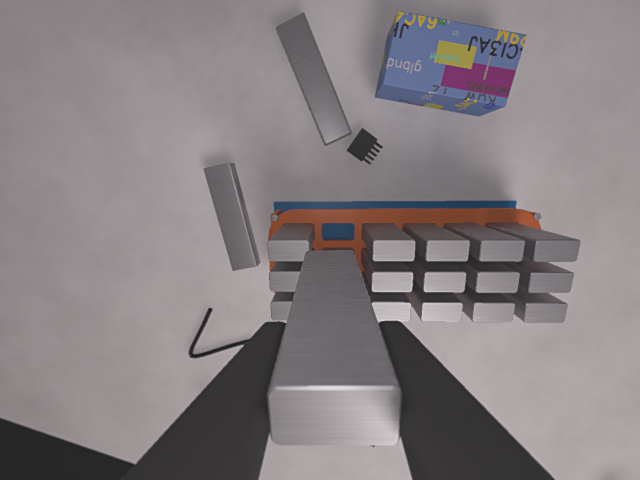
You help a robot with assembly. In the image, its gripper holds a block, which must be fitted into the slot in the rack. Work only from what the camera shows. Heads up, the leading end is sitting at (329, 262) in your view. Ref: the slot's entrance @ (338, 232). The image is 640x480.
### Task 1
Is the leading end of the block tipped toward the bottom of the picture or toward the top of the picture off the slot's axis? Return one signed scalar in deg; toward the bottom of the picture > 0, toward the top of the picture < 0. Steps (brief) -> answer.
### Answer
Leading end at (329, 262)
50 mm back along its center line: (331, 320)
If it were straight, that would be at (330, 319)
The difference has a component of 0.8 px toward the bottom of the picture
At about 3.39 px/mm, that's 0.8 / 3.39 = 0.2 mm
Its back end leans asin(0.2 / 50) = 0° that way
=> 0
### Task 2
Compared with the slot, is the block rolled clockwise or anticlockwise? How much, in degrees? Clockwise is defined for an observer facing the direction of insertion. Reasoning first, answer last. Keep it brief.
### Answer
Across its leading end, its midline runs from (305, 263) to (354, 262)
Matched to the slot, that would run from (305, 262) to (354, 262)
So it's rolled about 1° anticlockwise
=> 1 deg anticlockwise
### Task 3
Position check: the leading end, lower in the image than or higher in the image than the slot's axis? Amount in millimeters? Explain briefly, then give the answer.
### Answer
Leading end at (329, 262), slot at (338, 232)
Gap along the axis ≈ 69.2 mm
Pushed straight in, it lands at (329, 231)
Its miss has a component of 0.3 px toward the top of the picture
Scale that way ≈ 1.46 px/mm
Offset = 0.3 / 1.46 = 0.2 mm
=> 0.2 mm higher
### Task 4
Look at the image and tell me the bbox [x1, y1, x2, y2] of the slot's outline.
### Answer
[321, 223, 354, 240]
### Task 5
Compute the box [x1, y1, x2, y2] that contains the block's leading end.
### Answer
[305, 249, 354, 275]
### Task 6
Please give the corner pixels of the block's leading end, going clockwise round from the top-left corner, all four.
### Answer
(305, 250), (354, 249), (354, 274), (305, 275)
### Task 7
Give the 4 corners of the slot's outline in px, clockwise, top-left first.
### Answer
(321, 223), (354, 223), (354, 240), (321, 240)
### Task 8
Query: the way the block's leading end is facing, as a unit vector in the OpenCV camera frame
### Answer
[0.02, -0.23, 0.97]
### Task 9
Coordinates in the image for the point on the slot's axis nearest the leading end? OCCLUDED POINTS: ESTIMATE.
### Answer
(342, 263)
